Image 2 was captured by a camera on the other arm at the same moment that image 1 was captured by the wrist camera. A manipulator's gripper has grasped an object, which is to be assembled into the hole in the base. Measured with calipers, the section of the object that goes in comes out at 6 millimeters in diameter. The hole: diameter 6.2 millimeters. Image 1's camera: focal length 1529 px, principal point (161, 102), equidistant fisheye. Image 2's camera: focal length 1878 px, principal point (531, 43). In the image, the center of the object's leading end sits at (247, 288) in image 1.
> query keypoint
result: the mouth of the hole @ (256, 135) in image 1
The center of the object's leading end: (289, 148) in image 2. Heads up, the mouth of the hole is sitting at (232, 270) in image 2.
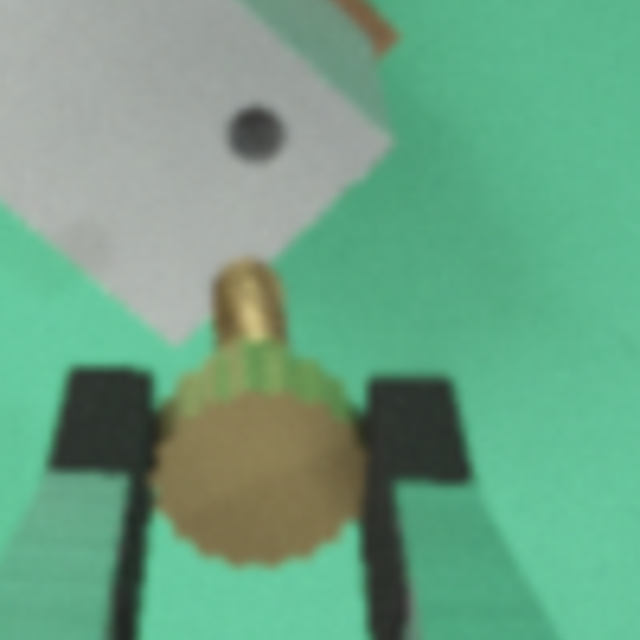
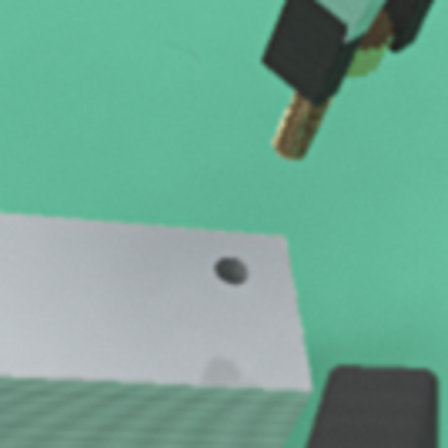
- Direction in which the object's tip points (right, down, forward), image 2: [-0.39, 0.72, 0.57]
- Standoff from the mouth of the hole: 32.4 mm
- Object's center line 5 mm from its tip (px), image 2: (299, 127)

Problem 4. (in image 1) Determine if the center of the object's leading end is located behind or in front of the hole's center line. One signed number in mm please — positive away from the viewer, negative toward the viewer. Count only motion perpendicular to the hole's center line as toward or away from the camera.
0.6
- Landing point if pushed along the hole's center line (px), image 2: (231, 275)

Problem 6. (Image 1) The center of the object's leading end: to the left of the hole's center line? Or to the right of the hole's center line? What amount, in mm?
Left, 0.8 mm
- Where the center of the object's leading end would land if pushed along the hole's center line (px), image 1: (248, 141)
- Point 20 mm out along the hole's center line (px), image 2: (266, 194)
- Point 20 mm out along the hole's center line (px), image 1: (256, 218)
